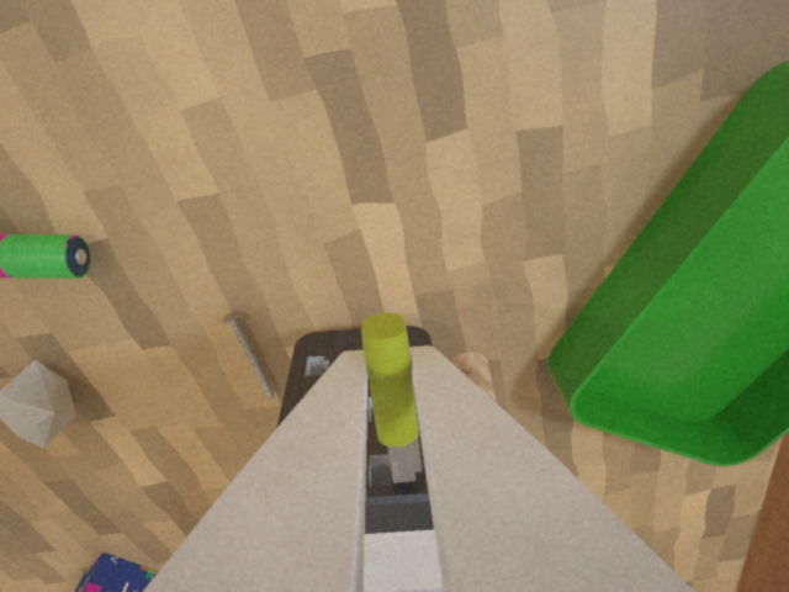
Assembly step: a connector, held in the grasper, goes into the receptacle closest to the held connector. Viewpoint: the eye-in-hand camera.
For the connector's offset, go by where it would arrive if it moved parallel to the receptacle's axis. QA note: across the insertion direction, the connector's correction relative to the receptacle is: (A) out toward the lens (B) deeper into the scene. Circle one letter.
B
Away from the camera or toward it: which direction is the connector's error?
Toward the camera.
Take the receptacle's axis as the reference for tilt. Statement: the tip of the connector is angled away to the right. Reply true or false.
true
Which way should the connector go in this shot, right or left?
It should go left.
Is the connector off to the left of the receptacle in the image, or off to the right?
It's off to the right.
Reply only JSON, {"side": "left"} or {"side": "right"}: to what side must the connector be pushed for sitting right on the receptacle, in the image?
{"side": "left"}
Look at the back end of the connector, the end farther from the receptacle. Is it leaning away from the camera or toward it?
Away
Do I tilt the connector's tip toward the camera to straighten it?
No.
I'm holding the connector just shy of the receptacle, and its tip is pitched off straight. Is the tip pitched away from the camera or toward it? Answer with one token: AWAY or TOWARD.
TOWARD
